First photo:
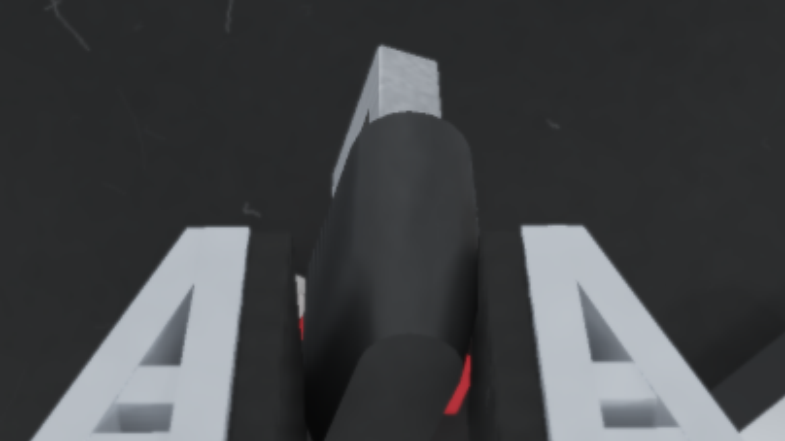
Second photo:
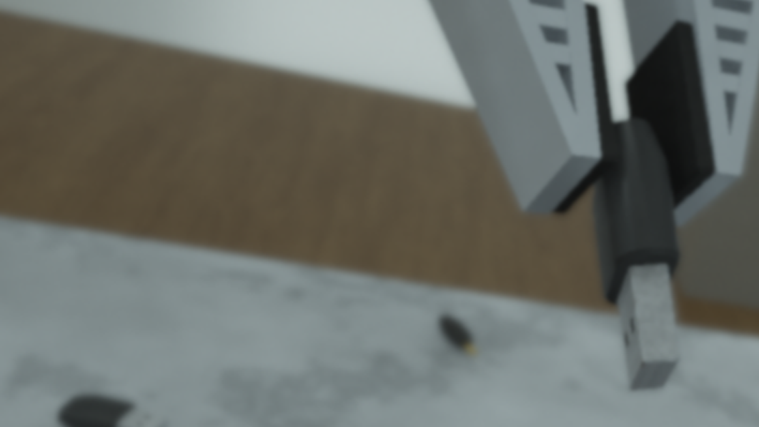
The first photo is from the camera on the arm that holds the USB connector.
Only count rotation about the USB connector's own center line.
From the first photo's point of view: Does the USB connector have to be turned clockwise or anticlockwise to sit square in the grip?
Anticlockwise

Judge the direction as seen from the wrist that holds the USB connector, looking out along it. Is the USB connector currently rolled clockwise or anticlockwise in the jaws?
Clockwise

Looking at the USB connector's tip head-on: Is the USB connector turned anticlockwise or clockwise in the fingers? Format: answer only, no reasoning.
Anticlockwise
